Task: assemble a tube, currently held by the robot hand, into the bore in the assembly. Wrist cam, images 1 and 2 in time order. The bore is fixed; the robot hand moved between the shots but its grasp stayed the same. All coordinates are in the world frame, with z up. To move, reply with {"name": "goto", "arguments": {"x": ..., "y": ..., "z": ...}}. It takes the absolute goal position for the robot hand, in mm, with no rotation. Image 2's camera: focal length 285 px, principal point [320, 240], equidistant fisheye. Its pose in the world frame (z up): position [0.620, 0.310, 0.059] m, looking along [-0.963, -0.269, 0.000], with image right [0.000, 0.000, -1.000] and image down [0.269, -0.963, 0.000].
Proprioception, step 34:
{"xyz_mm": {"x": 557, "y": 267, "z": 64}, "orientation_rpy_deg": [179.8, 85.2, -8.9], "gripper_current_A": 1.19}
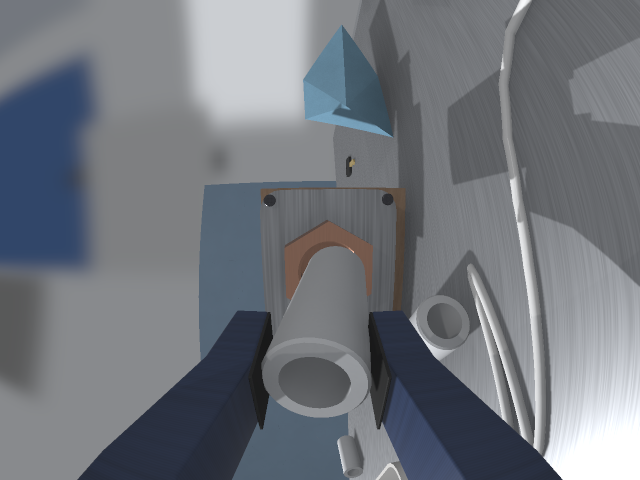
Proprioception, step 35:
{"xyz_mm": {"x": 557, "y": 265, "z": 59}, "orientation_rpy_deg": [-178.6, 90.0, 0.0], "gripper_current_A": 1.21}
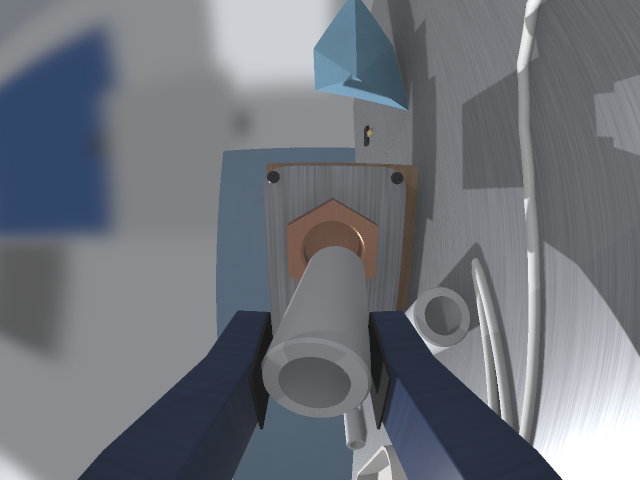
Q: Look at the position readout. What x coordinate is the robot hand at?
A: 557
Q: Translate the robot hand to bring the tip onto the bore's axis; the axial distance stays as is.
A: {"name": "goto", "arguments": {"x": 557, "y": 265, "z": 59}}
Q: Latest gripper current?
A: 1.21 A
